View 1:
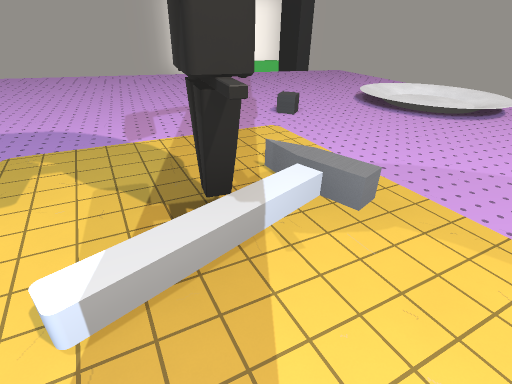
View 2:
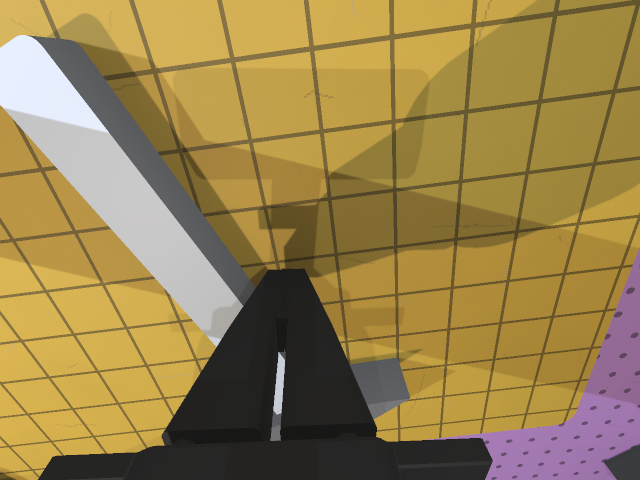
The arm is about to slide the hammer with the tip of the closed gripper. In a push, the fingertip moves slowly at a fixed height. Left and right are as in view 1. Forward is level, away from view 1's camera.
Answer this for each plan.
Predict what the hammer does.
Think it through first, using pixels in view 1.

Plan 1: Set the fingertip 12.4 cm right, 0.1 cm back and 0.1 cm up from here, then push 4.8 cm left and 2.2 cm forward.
Center of mass: [313, 176]
Path: [398, 194] to [322, 178]
Looking along the push, its line passes 0.2 cm left of the center of mass.
That leaves almost no lever to turn it.
Answer: It slides along with almost no turn.
